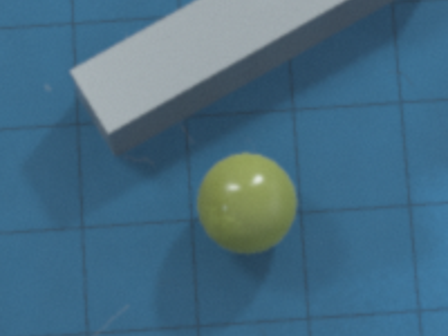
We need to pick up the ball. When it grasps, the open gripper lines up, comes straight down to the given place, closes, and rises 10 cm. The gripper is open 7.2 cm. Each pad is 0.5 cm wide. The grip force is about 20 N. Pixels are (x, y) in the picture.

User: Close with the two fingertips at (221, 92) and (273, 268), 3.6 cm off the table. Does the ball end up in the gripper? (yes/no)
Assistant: no
